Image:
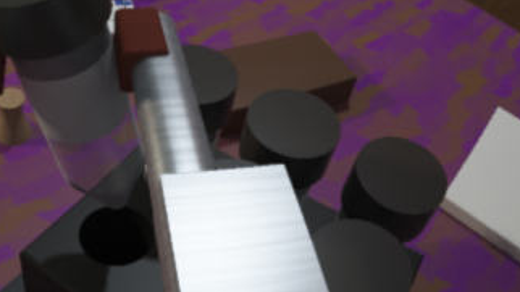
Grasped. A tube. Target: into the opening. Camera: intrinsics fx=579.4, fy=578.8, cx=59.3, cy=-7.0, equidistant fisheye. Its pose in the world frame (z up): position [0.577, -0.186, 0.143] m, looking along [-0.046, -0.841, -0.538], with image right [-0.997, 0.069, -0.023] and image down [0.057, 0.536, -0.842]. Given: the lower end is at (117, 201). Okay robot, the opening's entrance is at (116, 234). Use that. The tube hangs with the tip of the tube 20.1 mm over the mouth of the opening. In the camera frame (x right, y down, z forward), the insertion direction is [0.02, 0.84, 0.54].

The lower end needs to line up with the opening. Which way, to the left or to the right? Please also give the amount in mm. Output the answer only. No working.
right, 0.4 mm
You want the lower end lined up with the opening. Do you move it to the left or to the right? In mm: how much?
right, 0.4 mm
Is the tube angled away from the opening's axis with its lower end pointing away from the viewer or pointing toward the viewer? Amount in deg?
away, 3.2°
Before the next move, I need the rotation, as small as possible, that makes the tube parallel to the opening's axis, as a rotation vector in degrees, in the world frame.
[0, -14, 0]
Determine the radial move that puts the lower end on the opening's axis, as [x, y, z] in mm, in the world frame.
[-0.4, 0.1, 0.0]
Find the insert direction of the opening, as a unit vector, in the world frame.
[0.00, 0.00, -1.00]
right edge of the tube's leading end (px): (127, 200)
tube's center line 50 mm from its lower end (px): (79, 96)
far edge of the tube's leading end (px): (118, 193)
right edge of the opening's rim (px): (153, 237)
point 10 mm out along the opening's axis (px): (117, 218)
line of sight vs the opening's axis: 33.6°
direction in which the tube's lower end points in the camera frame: [0.27, 0.80, 0.54]
